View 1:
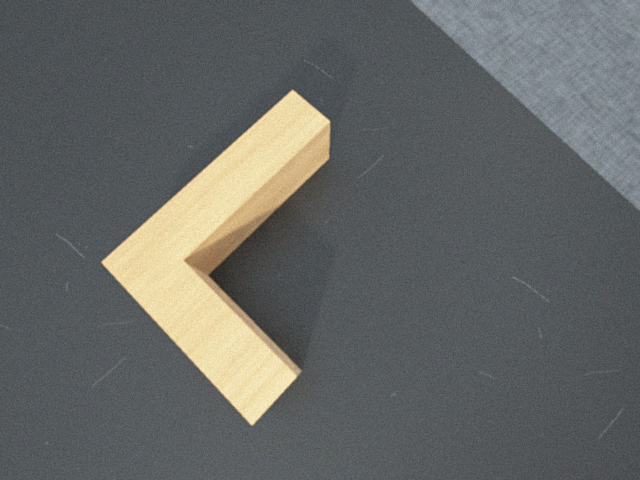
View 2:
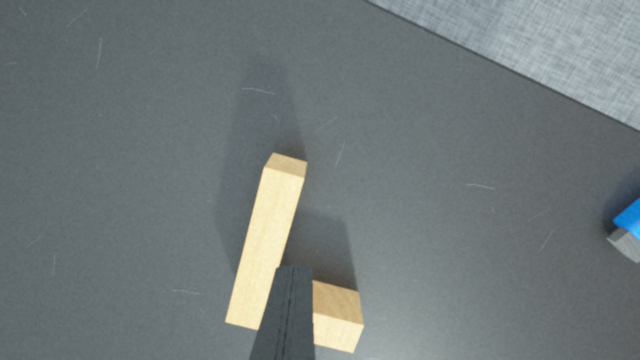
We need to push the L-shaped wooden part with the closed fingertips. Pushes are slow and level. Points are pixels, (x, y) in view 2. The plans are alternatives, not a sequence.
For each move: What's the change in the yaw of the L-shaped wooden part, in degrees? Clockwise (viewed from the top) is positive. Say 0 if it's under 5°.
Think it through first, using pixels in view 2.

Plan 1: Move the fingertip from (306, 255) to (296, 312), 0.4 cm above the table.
Center of mass: (284, 267)
Looking along the push, its line passes 1.4 cm left of the center of mass.
Pushing on the left turns it clockwise.
Answer: 9

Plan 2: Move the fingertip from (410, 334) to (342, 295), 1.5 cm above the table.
Center of mass: (284, 267)
Looking along the push, its line passes 0.2 cm right of the center of mass.
That leaves almost no lever to turn it.
Answer: 0
